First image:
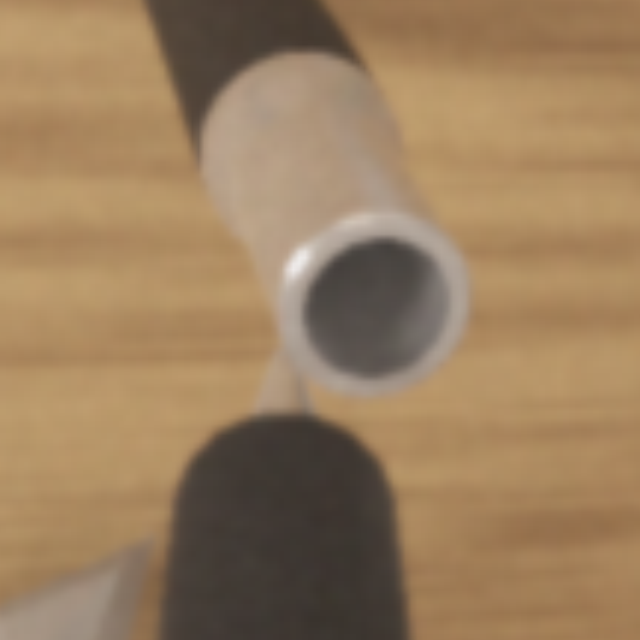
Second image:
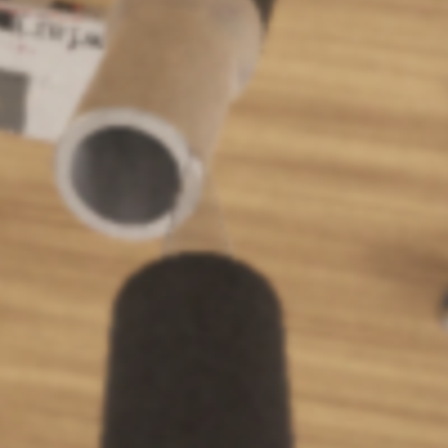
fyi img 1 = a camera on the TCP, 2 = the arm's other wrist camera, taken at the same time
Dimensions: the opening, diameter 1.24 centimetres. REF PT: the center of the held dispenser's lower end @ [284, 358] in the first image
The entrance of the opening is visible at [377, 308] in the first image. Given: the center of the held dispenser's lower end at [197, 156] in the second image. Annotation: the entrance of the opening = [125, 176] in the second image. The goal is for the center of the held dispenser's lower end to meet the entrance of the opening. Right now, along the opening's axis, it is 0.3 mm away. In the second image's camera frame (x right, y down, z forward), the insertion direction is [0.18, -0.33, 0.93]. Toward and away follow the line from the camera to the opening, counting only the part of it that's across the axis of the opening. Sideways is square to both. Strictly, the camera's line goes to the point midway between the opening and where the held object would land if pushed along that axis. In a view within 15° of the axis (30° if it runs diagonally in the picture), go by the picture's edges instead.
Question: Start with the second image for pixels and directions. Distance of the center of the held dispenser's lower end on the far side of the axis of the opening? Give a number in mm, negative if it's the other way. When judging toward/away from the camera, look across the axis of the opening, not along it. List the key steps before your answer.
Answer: The second image: tip at [197, 156], opening at [125, 176]
The first image: tip at [284, 358], opening at [377, 308]
Let g be the gap along the axis, d the offset away from the second image's camera, and s the offset to the right in the second image
s ≈ 6.3 mm
In the second image it looks -4.7 mm out along the axis: 0.57 g + 0.82 d - 0.03 s = -4.7
In the first image it looks 0.2 mm out along the axis: 0.5 g - 0.64 d - 0.59 s = 0.2
Solving: g = 0.4 mm, d = -5.8 mm
So: -5.8

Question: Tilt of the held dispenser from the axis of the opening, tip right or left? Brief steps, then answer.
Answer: Tip at [197, 156]
30 mm back along its center line: [197, 366]
If it were straight, that would be at [134, 345]
The difference has a component of 66.8 px right
At about 11.93 px/mm, that's 66.8 / 11.93 = 5.6 mm
Its back end leans asin(5.6 / 30) = 11° that way, so its tip points left
So: Left

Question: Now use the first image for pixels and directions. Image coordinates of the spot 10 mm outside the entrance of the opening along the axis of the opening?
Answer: [406, 369]

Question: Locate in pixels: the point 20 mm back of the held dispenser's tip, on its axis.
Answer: [284, 484]

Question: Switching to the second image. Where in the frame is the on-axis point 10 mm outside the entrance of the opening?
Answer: [103, 231]

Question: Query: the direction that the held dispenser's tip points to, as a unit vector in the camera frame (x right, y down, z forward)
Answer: [0.00, -0.40, 0.92]

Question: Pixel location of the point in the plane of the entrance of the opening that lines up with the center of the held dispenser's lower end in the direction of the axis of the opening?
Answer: [197, 154]

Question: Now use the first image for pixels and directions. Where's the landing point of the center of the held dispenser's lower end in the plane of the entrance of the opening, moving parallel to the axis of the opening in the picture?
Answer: [283, 356]
